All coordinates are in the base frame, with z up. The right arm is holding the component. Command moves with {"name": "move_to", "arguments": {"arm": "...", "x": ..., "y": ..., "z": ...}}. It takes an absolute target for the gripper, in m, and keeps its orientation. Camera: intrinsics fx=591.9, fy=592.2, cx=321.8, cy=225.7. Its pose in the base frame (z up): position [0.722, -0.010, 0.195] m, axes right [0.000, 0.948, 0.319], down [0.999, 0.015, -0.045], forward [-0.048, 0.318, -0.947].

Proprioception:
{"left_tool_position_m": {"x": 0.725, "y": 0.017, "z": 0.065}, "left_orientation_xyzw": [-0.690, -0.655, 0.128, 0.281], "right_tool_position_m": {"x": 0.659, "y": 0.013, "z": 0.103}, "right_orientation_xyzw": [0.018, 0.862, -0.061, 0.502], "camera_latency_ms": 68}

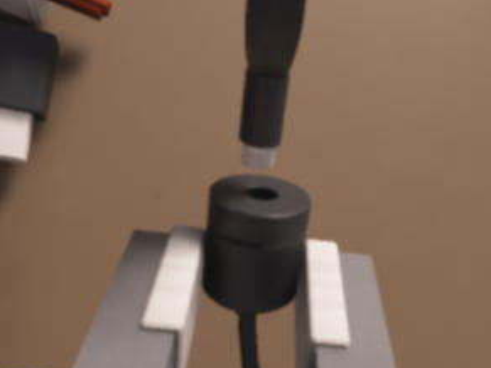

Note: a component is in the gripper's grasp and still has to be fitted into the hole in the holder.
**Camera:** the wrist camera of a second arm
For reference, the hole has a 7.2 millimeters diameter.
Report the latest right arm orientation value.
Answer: [0.018, 0.862, -0.061, 0.502]
